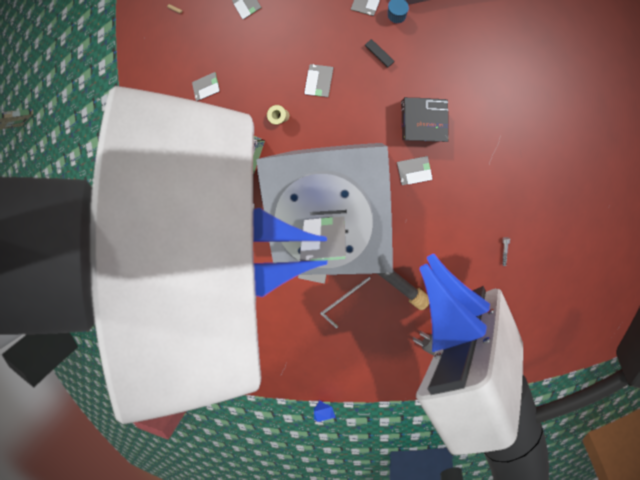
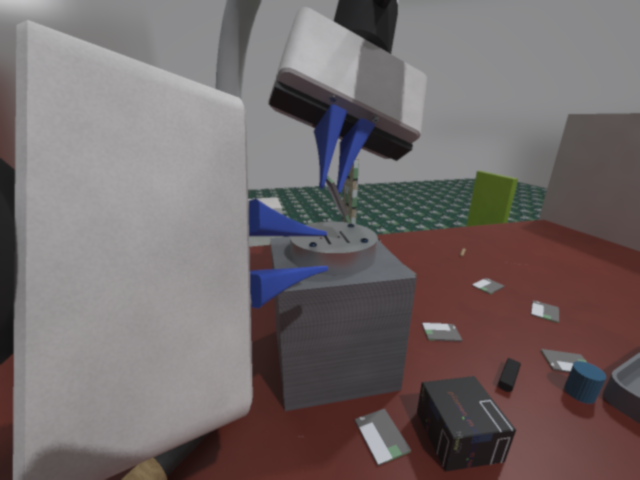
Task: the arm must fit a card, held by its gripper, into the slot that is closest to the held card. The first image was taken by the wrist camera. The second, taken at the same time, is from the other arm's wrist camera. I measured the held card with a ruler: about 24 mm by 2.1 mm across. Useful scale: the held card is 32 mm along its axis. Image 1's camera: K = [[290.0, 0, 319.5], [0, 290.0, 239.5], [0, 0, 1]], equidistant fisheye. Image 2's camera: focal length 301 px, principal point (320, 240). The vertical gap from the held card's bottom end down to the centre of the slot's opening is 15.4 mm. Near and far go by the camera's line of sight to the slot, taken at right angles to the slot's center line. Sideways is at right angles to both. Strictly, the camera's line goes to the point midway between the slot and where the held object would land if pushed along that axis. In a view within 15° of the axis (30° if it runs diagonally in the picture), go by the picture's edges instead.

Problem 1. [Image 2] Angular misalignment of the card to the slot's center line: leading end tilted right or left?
Right
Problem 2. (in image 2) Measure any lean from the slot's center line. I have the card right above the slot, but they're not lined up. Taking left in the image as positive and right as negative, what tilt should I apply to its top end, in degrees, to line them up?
-22°
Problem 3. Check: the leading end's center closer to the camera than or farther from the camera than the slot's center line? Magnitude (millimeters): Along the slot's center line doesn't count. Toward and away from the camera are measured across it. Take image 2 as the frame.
0.0 mm
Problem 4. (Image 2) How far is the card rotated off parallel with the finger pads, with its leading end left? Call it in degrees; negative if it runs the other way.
-46
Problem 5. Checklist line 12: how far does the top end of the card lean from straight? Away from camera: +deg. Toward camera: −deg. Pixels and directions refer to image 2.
-12°
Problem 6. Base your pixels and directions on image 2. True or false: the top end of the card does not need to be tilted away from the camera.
False
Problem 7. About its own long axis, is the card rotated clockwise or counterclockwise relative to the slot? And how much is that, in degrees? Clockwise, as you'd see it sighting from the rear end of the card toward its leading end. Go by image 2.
0°
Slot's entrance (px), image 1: (328, 212)
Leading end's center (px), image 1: (324, 219)
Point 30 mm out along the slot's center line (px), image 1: (320, 226)
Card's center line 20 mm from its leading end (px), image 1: (323, 243)
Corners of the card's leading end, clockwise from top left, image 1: (304, 220), (344, 216), (344, 218), (305, 222)
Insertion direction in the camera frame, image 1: [0.17, -0.35, 0.92]
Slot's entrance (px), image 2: (344, 236)
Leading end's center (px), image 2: (344, 216)
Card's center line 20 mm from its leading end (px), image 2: (334, 193)
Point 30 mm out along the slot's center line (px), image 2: (345, 197)
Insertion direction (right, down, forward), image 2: [0.00, 0.93, 0.37]
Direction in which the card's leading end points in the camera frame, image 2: [0.39, 0.79, 0.48]
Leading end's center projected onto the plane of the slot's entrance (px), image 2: (344, 236)
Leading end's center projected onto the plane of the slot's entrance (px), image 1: (328, 212)
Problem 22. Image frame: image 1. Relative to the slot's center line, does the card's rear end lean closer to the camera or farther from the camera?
Farther
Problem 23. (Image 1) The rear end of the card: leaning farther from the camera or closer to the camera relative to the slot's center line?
Farther
